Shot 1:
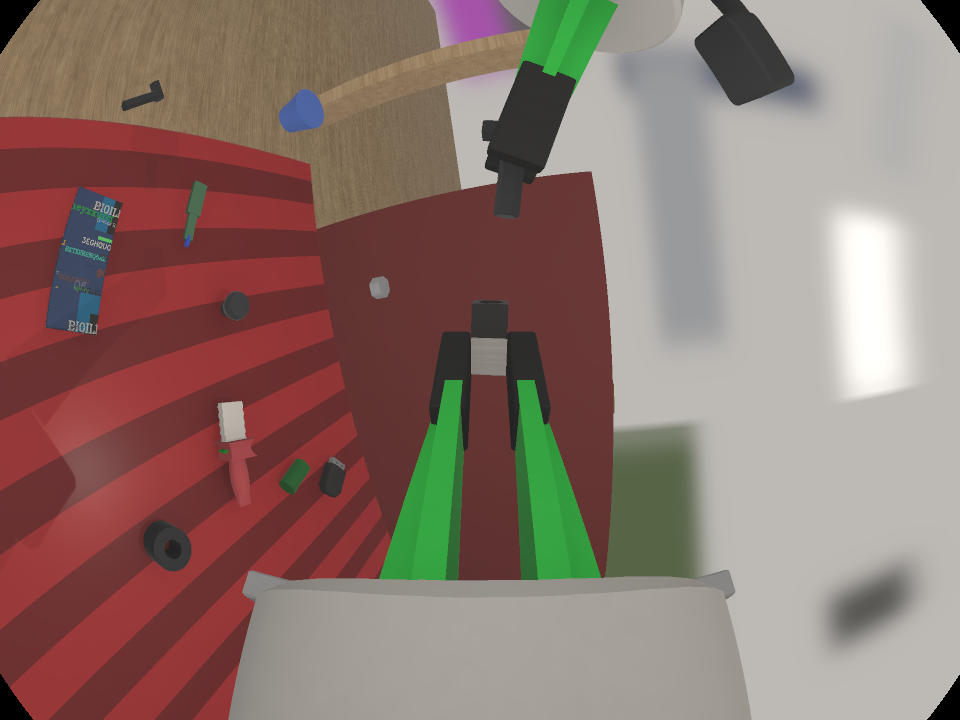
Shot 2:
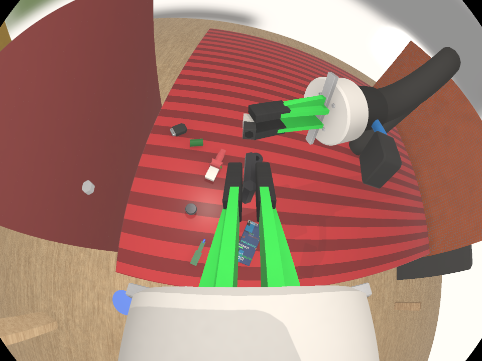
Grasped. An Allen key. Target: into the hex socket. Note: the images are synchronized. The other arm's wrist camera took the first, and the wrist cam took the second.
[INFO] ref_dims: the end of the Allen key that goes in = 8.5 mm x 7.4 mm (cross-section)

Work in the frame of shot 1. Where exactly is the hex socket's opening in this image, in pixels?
(490, 301)
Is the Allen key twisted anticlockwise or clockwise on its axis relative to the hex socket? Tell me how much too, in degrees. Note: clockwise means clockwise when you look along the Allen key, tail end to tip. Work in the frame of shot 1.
Clockwise, 6°
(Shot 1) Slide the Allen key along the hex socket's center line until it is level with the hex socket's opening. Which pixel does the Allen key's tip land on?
(503, 302)
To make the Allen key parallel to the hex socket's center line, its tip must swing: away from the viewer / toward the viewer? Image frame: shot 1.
Away
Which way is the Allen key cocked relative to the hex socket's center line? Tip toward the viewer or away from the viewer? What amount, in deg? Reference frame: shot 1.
Toward, 4°
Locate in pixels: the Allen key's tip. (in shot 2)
(250, 155)
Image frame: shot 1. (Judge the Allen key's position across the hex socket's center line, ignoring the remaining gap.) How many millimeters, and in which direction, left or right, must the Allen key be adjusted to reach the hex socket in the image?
4.3 mm, left
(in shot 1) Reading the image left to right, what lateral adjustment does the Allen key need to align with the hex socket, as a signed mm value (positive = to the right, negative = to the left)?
-4.3 mm
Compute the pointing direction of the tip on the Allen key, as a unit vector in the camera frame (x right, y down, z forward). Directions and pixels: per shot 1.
[-0.11, 0.97, 0.23]
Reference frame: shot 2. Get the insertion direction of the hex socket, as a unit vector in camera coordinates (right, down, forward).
[0.01, -0.84, 0.55]
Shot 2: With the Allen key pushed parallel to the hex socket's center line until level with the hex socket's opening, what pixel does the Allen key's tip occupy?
(249, 130)
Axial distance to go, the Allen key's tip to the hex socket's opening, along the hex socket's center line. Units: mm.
28.5 mm
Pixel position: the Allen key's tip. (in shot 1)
(506, 216)
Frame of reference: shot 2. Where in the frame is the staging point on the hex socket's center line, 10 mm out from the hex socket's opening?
(249, 142)
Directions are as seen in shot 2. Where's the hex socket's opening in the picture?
(249, 134)
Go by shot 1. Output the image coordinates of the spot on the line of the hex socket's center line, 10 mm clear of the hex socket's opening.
(491, 272)
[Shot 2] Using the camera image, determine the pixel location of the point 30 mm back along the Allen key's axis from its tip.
(248, 188)
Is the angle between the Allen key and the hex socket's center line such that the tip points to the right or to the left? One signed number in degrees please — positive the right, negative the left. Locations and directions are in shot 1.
-5
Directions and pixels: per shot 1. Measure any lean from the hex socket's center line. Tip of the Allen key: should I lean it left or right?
Right.
